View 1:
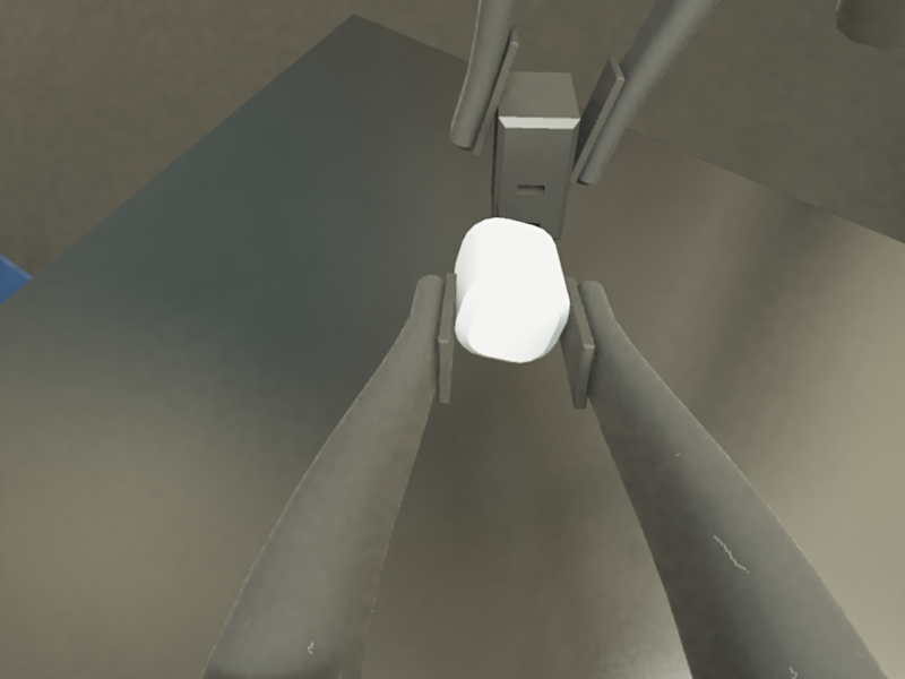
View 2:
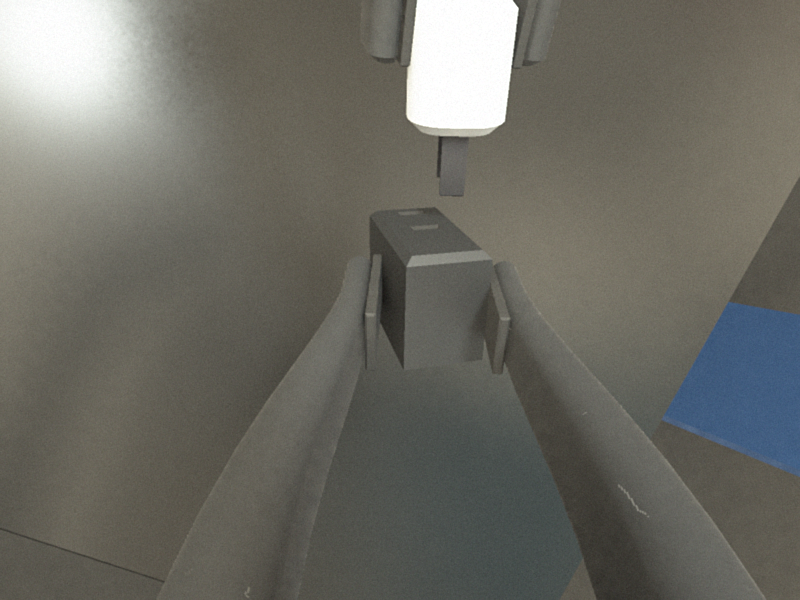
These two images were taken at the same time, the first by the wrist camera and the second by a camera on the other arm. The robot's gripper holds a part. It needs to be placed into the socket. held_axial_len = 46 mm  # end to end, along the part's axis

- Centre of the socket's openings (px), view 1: (528, 208)
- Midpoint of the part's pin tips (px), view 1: (500, 226)
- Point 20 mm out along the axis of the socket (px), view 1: (532, 252)
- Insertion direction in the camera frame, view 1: [0.04, -0.72, 0.69]
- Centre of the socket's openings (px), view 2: (418, 219)
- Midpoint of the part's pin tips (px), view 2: (449, 186)
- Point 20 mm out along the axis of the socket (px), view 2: (421, 144)
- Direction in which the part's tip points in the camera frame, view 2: [-0.02, 0.83, 0.56]
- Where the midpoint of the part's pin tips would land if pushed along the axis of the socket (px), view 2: (447, 217)
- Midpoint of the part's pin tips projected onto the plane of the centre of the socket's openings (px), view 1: (499, 208)
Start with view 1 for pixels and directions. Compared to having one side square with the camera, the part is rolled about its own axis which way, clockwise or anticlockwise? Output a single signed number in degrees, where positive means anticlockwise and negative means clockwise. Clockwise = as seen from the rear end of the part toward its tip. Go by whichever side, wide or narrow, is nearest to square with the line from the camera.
-25
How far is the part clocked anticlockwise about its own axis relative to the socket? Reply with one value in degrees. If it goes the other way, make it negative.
-15
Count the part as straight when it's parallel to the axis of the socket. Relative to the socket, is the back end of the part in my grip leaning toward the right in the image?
Yes
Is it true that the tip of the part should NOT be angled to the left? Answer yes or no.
yes
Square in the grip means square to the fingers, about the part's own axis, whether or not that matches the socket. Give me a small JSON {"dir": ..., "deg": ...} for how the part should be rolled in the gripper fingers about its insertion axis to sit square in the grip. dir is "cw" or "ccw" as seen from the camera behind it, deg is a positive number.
{"dir": "ccw", "deg": 15}
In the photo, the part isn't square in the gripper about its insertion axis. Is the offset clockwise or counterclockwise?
Clockwise
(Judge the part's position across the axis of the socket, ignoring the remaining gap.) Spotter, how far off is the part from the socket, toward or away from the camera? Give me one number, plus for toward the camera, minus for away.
+0.9 mm
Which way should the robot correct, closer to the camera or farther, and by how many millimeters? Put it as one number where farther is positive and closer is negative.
+0.9 mm
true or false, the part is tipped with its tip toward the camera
false
